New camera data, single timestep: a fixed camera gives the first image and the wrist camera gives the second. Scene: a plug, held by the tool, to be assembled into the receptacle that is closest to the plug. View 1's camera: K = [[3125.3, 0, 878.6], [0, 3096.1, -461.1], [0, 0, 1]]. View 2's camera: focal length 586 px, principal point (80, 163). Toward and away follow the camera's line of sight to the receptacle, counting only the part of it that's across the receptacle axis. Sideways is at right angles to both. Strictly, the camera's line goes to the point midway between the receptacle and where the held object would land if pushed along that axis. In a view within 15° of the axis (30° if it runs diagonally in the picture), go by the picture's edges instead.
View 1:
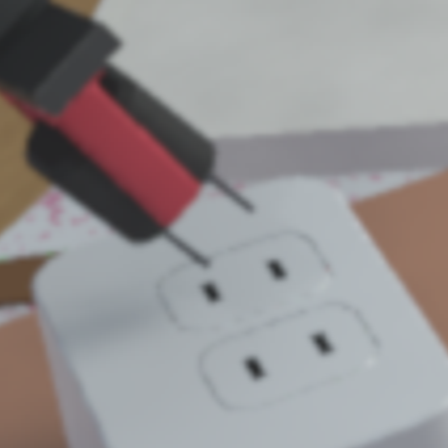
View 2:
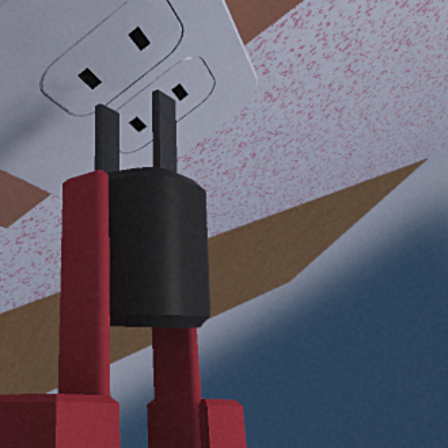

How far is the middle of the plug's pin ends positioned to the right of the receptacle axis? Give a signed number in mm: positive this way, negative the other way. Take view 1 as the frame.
-1.6

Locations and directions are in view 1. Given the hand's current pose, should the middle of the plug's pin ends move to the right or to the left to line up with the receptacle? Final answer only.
Right

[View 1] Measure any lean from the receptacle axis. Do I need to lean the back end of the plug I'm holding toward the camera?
No.

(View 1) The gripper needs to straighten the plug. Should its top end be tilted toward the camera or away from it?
away

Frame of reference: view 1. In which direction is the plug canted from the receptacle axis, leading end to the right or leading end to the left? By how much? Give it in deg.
32 degrees right

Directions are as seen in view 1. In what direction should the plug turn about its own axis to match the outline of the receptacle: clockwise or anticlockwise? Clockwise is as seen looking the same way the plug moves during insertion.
Clockwise
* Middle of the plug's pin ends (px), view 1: (225, 234)
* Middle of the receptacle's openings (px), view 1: (244, 281)
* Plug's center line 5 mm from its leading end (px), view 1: (207, 220)
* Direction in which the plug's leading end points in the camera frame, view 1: [0.54, 0.64, 0.55]
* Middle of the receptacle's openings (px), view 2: (114, 59)
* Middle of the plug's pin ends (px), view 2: (134, 101)
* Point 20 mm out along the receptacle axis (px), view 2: (167, 131)
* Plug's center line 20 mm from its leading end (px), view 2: (135, 203)
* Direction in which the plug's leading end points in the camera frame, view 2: [0.02, -0.97, 0.26]
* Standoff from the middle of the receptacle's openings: 10.9 mm
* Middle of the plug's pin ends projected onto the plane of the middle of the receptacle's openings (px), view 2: (107, 63)
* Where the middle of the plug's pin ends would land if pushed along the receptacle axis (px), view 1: (235, 282)
